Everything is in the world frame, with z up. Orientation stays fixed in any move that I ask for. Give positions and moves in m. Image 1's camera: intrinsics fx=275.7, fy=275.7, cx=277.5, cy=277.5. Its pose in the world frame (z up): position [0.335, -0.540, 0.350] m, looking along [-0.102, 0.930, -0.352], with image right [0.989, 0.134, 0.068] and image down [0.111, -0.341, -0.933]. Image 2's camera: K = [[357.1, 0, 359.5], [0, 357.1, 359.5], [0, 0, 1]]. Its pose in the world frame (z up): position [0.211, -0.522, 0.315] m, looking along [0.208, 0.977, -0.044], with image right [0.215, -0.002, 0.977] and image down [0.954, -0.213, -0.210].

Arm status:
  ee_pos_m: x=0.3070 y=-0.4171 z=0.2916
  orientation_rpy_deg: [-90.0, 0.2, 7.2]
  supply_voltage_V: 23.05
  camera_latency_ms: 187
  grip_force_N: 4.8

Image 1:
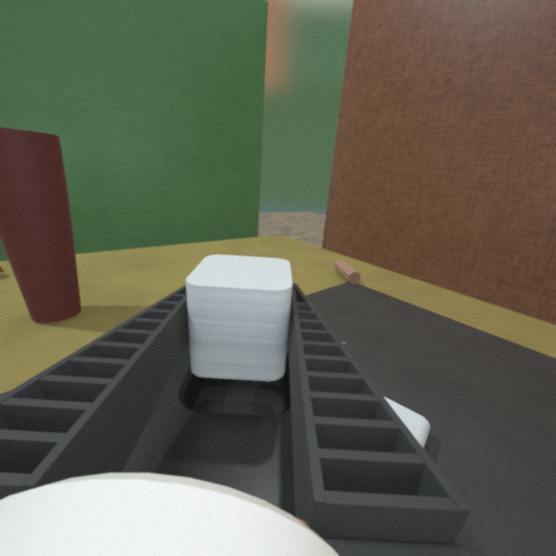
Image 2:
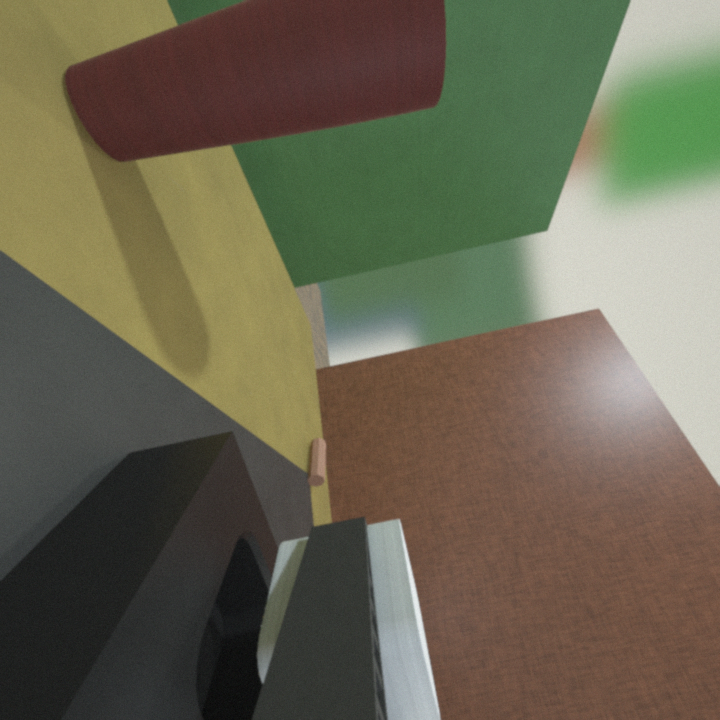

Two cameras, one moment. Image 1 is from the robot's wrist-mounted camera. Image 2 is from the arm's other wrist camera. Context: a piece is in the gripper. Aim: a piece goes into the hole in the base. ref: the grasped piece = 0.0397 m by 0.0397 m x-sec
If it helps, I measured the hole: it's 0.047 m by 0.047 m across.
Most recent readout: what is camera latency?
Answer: 187 ms
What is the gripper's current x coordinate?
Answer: 0.3070 m
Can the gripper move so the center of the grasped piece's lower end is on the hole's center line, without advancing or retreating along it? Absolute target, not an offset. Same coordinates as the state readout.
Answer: x=0.3070 y=-0.4171 z=0.2916
